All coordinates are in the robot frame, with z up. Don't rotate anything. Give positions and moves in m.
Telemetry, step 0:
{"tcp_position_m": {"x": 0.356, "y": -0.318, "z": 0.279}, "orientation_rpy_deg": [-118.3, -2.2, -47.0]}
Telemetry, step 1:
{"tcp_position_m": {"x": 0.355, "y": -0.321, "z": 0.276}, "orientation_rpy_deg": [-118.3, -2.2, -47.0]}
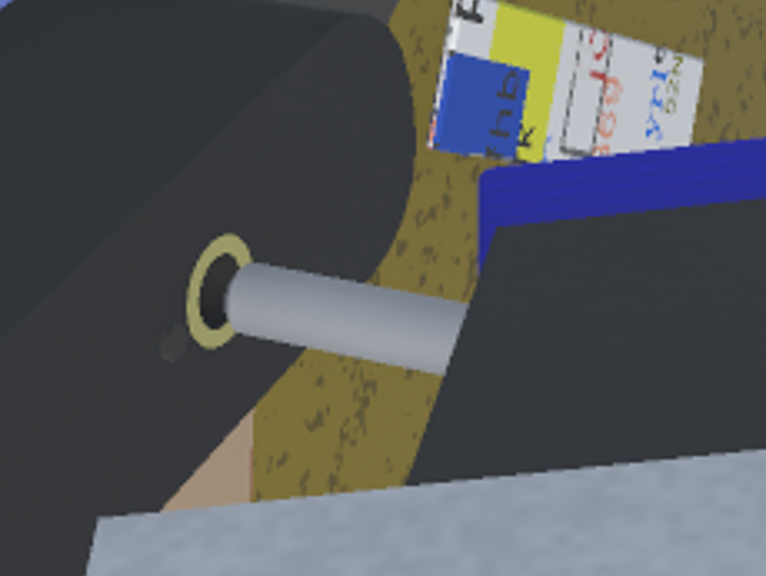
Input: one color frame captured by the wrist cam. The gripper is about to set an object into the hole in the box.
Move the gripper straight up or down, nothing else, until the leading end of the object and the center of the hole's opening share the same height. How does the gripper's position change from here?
{"x": 0.000, "y": 0.000, "z": -0.001}

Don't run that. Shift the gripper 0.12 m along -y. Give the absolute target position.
{"x": 0.355, "y": -0.441, "z": 0.276}
